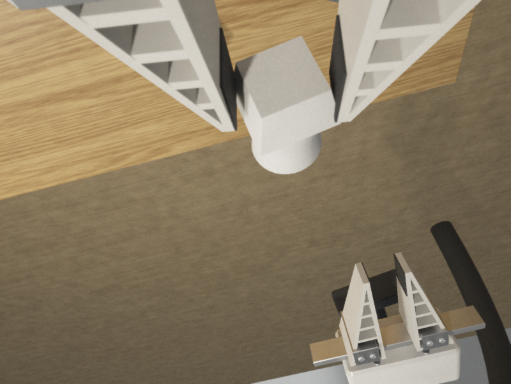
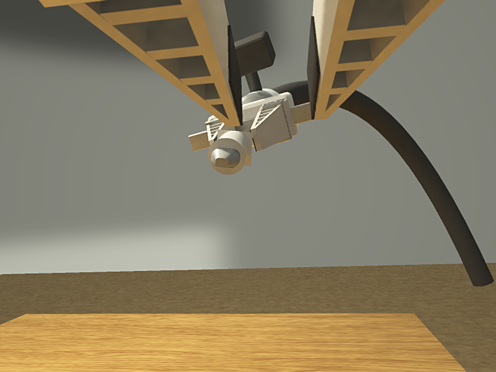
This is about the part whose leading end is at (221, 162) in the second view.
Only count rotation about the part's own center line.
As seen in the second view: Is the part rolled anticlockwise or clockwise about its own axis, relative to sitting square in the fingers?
clockwise
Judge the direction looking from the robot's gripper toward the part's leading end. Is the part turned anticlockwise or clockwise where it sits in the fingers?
anticlockwise
